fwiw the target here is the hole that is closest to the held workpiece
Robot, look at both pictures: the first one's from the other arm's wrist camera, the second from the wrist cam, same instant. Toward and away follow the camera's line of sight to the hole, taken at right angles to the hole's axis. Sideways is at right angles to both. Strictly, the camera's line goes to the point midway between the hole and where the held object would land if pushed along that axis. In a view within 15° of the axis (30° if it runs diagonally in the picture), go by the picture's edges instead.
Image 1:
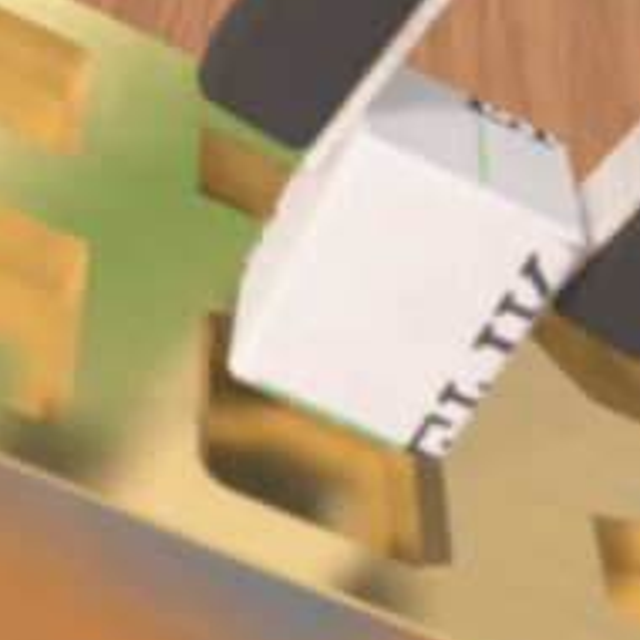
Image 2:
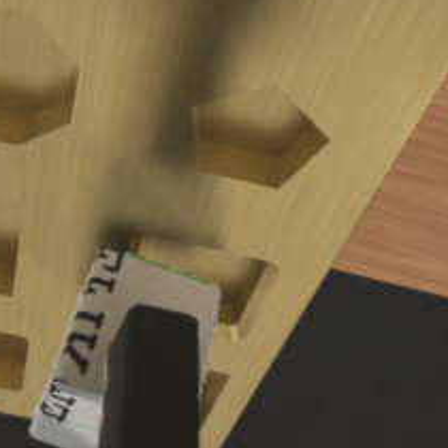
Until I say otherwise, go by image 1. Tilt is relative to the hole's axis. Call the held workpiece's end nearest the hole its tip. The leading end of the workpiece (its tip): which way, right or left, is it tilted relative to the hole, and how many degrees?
Right, 5°
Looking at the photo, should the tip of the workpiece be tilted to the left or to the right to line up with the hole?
To the left.
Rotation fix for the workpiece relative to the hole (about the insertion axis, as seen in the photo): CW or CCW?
CCW
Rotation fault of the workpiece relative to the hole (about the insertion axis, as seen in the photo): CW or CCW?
CW
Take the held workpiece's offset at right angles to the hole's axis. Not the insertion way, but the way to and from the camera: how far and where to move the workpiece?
7.6 mm closer to the camera
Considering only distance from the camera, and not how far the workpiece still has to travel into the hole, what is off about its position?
It is too far from the camera
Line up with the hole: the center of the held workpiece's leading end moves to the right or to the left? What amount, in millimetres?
3.1 mm right
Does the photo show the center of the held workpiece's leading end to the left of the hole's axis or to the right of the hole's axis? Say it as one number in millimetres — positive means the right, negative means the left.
-3.1
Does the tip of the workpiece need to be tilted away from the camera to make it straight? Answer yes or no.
yes
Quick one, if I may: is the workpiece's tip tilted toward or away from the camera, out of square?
Toward
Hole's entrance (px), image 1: (324, 437)
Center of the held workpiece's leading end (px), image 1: (335, 366)
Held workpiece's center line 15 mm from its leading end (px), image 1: (412, 237)
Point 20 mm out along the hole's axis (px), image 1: (443, 278)
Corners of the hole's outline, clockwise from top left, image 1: (220, 320), (419, 409), (435, 562), (216, 470)
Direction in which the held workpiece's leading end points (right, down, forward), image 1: [-0.39, 0.72, 0.58]
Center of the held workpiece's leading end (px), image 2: (146, 293)
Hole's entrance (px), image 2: (192, 291)
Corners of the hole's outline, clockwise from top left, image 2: (143, 240), (270, 269), (235, 336), (121, 311)
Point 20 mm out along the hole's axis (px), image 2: (180, 396)
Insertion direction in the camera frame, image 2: [0.09, -0.64, 0.76]
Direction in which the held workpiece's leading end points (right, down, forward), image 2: [0.19, -0.66, 0.73]
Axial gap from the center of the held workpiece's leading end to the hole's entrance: 2.5 mm
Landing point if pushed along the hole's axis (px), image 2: (148, 281)
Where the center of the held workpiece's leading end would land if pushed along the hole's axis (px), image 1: (322, 384)
